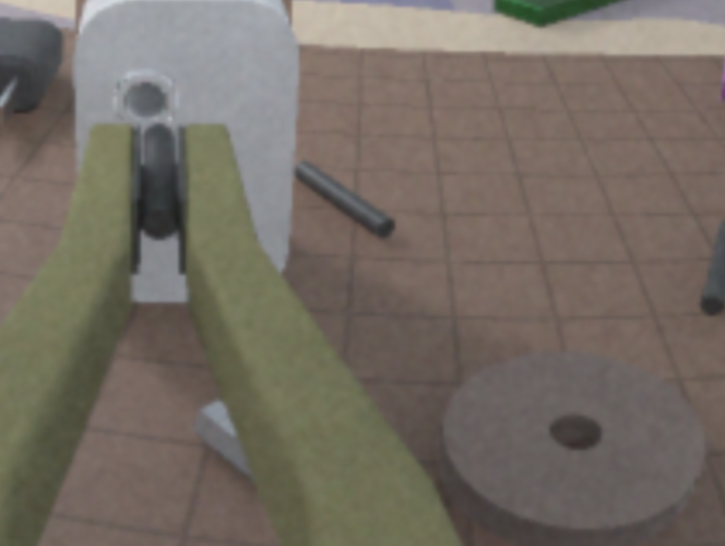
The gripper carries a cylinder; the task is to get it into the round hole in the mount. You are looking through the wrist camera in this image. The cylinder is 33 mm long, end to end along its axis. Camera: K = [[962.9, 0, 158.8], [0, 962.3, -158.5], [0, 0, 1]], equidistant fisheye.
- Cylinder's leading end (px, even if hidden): (158, 137)
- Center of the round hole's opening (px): (146, 101)
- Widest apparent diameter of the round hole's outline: 40 px
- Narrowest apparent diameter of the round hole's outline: 36 px
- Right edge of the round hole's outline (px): (166, 101)
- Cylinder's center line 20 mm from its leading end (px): (159, 186)
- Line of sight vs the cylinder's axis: 21°
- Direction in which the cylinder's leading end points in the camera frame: [0.00, -0.05, 1.00]
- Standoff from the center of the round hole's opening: 9.3 mm
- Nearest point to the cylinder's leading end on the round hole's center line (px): (145, 124)
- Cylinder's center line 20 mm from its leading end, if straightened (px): (158, 198)
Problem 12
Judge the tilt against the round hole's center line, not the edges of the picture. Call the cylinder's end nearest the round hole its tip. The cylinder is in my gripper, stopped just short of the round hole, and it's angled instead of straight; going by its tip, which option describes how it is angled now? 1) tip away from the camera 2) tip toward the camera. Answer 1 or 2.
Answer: 1
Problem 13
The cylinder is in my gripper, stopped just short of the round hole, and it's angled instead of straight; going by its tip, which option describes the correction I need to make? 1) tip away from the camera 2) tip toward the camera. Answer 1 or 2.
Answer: 2
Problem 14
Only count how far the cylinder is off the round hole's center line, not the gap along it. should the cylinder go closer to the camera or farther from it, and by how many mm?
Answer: closer to the camera, 2.3 mm
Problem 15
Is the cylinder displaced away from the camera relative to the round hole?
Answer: Yes
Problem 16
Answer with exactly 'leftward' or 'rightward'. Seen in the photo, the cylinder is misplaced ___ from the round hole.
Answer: rightward
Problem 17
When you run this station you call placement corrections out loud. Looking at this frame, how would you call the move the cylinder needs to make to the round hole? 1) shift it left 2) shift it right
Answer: 1
